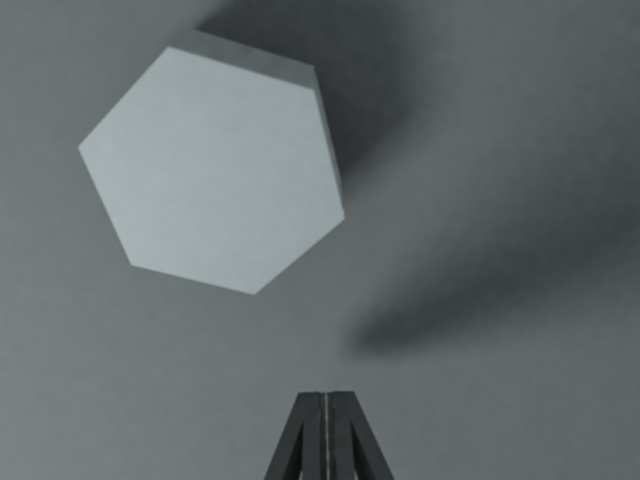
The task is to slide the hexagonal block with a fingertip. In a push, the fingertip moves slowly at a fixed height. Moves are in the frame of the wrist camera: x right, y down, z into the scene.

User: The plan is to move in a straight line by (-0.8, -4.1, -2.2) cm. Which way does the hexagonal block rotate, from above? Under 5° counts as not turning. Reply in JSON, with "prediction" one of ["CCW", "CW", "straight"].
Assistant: {"prediction": "CCW"}
